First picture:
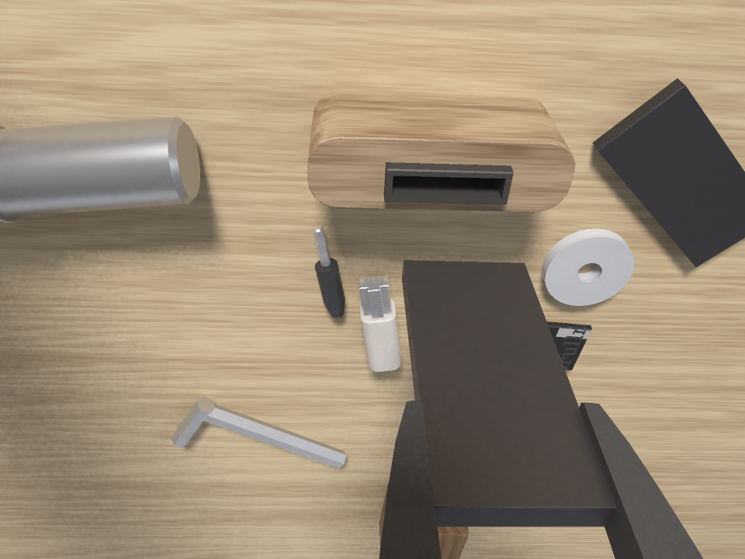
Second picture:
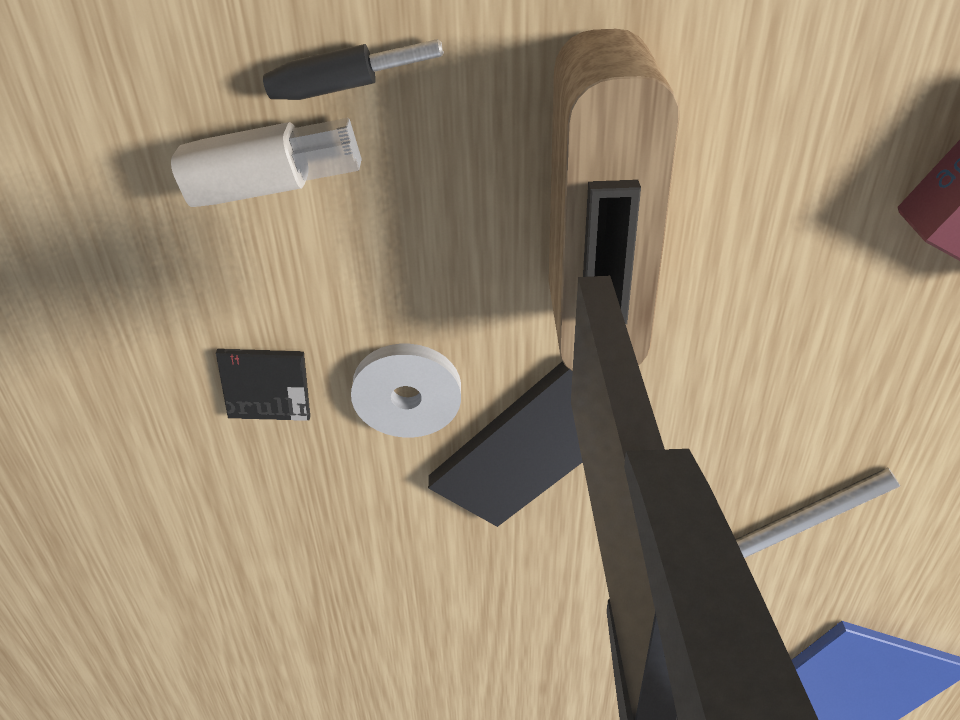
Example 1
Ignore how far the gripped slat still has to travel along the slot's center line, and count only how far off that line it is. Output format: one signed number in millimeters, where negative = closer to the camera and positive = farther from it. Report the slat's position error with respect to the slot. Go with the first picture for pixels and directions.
8.6
